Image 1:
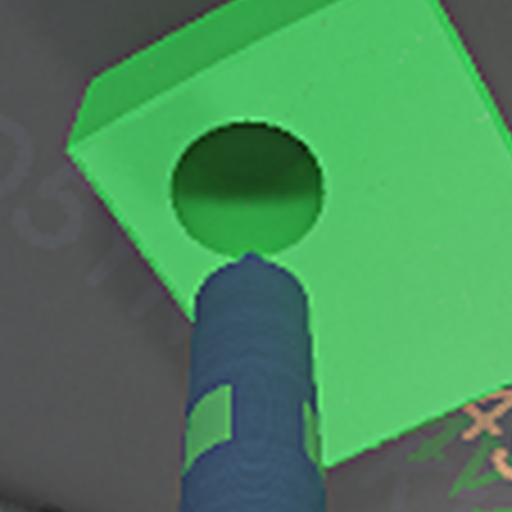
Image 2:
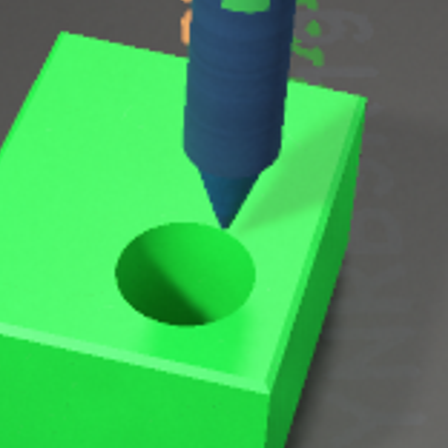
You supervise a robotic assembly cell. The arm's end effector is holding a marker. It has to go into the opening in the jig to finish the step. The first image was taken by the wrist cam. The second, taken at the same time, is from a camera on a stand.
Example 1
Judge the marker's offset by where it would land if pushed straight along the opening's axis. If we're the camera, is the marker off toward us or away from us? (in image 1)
away from us
